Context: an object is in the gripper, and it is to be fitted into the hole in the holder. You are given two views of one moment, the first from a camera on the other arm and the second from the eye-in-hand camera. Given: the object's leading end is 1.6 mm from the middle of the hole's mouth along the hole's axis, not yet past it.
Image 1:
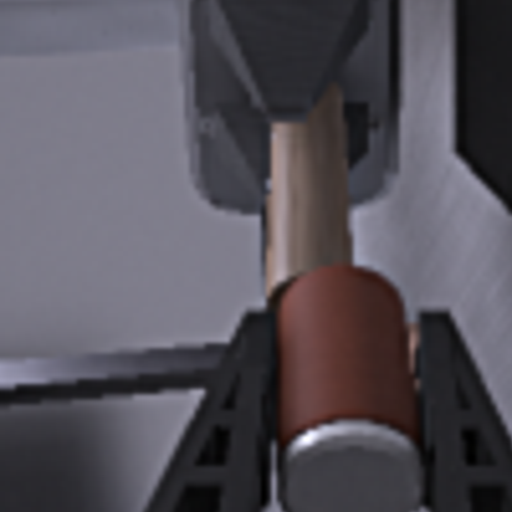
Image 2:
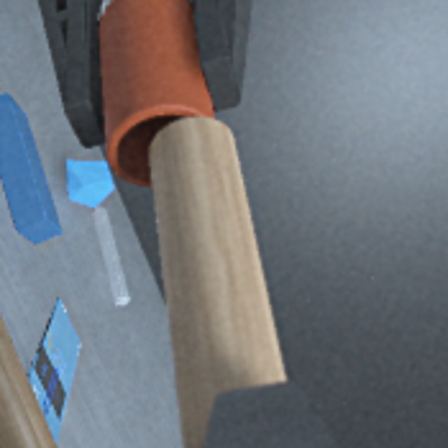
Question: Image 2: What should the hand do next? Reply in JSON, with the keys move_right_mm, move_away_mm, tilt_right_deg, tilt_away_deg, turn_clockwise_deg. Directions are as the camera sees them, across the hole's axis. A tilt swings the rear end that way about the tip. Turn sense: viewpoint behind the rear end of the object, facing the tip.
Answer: {"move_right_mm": -5.0, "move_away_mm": 0.4, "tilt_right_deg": 0, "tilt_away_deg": 0, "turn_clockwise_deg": 0}
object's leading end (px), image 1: [311, 311]
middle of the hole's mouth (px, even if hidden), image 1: [342, 315]
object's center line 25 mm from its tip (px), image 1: [310, 229]
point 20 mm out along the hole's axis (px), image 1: [339, 247]
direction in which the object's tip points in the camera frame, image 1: [0.04, 0.54, -0.84]
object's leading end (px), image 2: [191, 149]
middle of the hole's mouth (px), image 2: [162, 150]
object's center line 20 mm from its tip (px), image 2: [205, 238]
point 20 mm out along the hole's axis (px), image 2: [173, 237]
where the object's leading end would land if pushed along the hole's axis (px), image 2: [190, 143]
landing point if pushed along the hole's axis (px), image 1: [311, 317]
